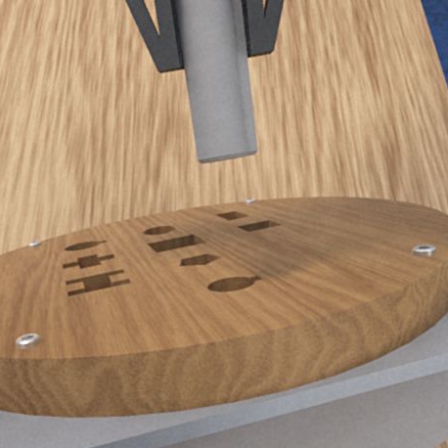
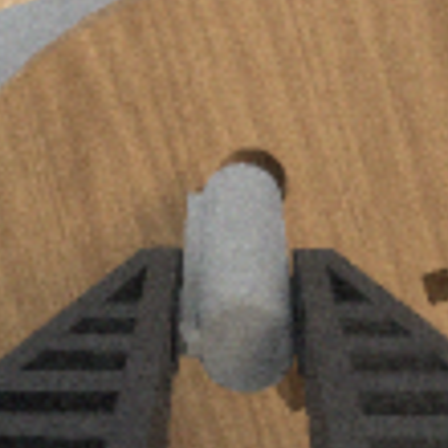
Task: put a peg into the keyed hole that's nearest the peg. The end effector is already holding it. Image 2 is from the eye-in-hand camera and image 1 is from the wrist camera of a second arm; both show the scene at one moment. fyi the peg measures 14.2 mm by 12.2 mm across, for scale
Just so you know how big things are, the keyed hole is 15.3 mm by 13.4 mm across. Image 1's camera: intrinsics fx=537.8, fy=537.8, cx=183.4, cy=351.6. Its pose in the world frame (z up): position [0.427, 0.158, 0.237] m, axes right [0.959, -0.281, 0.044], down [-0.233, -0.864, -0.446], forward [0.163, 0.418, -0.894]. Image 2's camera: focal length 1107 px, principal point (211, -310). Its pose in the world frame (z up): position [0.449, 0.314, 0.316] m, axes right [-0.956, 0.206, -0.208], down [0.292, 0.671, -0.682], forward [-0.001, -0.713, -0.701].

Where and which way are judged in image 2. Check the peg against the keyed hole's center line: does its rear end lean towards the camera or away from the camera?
away
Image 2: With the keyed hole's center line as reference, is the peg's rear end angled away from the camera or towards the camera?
away
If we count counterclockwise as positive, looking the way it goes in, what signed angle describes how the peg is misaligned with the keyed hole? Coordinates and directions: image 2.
-17°
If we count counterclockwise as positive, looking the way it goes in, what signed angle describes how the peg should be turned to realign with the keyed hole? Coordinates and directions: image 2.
17°
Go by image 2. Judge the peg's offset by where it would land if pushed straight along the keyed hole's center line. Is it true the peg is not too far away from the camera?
Yes
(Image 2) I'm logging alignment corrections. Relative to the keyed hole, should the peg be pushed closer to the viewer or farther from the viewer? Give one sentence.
It should be pushed farther from the viewer.
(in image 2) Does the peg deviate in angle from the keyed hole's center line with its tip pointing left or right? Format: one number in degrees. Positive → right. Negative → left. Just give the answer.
-1
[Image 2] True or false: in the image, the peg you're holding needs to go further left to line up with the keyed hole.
False
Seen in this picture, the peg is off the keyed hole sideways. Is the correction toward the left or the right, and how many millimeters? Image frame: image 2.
Toward the right, 1.6 mm
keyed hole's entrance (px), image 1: (231, 283)
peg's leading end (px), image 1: (223, 160)
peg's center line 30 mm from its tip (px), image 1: (204, 17)
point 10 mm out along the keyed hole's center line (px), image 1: (226, 248)
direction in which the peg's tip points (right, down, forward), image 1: [0.16, 0.94, 0.29]
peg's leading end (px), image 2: (241, 200)
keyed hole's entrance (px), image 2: (250, 185)
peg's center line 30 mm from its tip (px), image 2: (246, 320)
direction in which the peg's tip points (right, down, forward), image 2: [0.01, -0.04, 1.00]
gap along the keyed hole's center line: 33.4 mm
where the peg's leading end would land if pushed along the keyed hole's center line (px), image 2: (240, 128)
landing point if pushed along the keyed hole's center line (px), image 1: (239, 294)
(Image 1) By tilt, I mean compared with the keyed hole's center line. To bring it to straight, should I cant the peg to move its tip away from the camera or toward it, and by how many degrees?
Tip away from the camera, 6°
